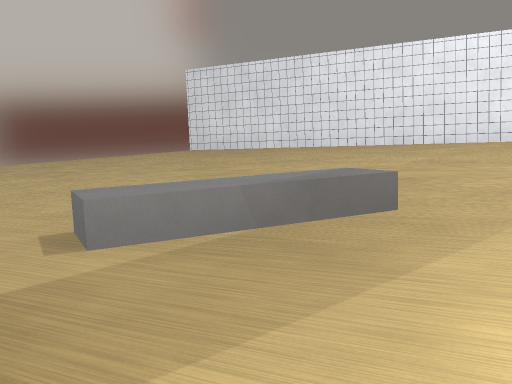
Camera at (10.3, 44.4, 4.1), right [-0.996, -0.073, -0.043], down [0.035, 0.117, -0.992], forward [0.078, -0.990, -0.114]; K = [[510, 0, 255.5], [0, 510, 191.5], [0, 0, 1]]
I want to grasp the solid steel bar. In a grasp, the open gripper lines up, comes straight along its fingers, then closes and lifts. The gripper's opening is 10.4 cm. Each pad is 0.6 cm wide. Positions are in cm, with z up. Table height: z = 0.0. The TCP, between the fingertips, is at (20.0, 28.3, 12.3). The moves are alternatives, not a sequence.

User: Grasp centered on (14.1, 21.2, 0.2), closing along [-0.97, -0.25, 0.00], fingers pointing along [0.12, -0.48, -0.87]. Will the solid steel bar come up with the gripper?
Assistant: No

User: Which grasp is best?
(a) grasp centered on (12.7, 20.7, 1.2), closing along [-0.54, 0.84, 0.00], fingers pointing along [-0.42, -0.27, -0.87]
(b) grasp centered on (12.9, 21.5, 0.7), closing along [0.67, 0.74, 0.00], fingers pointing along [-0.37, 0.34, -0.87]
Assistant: (a)
